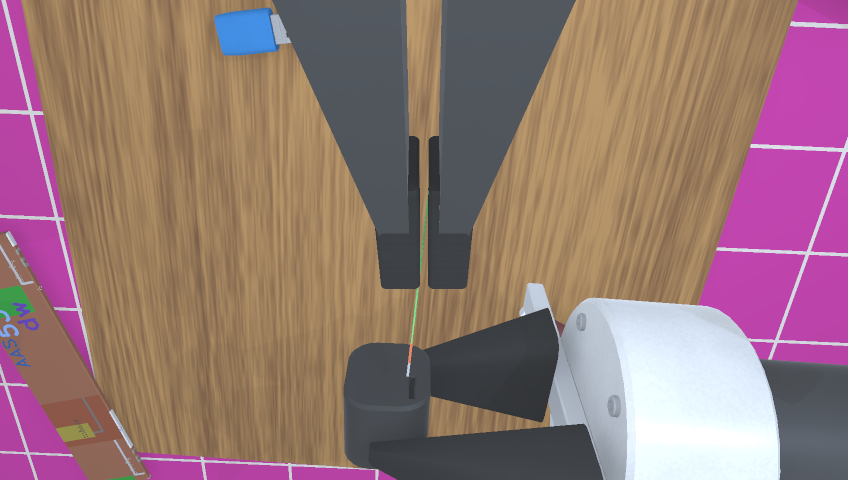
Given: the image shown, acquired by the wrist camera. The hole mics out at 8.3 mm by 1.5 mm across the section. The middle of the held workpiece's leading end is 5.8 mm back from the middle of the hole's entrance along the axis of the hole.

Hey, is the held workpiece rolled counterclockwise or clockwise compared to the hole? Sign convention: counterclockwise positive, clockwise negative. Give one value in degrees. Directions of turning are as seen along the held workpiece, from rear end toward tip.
-3
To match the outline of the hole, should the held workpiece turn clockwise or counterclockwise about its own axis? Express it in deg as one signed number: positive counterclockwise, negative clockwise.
3
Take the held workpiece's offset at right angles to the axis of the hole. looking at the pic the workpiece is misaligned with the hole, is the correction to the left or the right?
to the right
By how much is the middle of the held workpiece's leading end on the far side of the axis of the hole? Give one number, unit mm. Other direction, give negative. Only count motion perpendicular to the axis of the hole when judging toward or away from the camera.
1
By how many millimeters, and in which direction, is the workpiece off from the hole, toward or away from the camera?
1 mm away from the camera
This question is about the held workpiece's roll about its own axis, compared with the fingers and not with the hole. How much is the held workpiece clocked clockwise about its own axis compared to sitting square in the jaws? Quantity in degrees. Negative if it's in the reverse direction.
3
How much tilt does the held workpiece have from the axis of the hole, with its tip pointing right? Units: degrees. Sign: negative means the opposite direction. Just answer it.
-3
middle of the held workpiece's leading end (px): (408, 366)
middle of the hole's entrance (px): (412, 387)
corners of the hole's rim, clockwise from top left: (409, 376), (415, 376), (414, 398), (408, 398)
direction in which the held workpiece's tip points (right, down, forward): [-0.10, 0.89, 0.45]
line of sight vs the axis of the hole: 49°
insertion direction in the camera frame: [-0.05, 0.89, 0.46]
